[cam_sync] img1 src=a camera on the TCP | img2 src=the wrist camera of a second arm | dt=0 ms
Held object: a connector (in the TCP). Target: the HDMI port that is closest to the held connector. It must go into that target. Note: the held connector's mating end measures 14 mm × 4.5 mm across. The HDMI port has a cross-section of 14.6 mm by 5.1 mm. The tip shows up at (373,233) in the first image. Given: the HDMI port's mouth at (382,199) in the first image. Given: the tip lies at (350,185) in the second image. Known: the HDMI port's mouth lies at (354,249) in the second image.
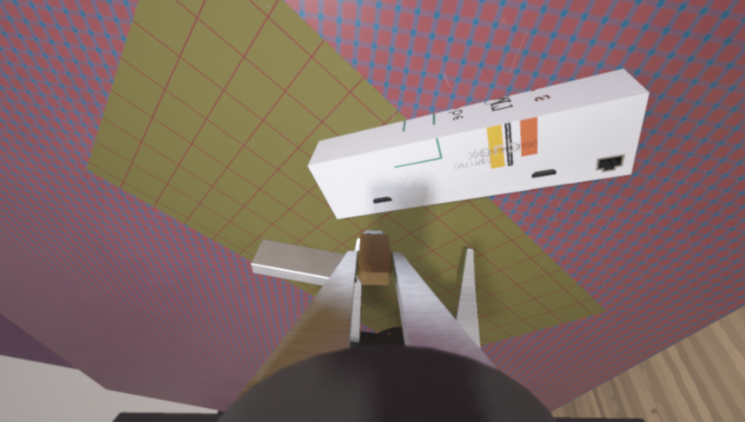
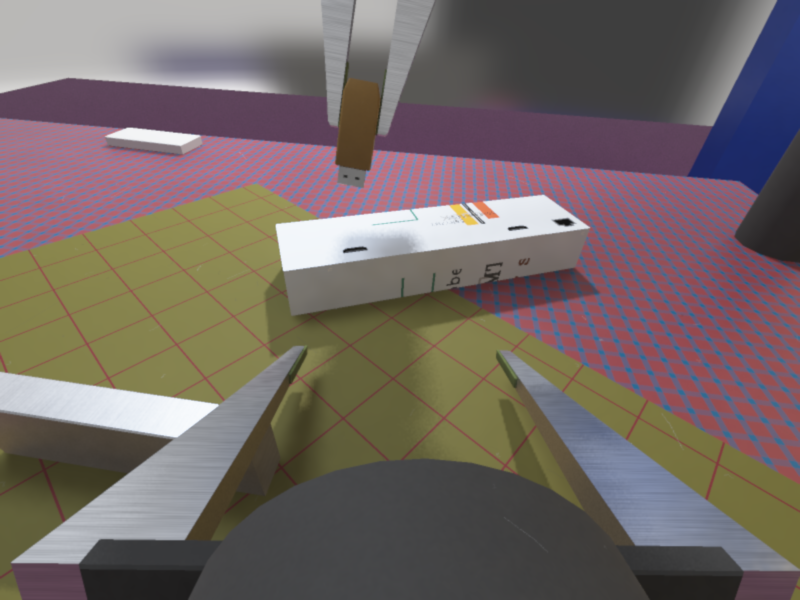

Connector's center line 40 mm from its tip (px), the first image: (374,268)
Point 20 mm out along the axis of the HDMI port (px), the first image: (378,219)
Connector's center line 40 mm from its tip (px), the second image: (361,103)
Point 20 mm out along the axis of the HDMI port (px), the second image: (353,218)
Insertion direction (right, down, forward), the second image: [-0.04, 0.78, 0.63]
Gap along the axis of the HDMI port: 37.2 mm
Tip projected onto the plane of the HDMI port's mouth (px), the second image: (353,246)
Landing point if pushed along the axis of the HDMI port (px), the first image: (380,196)

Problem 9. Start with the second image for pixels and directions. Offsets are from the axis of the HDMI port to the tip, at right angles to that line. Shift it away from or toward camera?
Toward

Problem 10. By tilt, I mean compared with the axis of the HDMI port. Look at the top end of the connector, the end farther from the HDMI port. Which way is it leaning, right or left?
Right

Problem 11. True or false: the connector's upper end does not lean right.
false

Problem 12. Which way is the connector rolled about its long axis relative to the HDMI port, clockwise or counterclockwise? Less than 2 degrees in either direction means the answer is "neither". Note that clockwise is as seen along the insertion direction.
Clockwise

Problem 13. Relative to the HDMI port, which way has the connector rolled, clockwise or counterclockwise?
Clockwise

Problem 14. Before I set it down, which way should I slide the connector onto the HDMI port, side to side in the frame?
Right

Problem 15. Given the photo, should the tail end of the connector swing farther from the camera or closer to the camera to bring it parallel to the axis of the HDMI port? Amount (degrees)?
Closer, 19 degrees
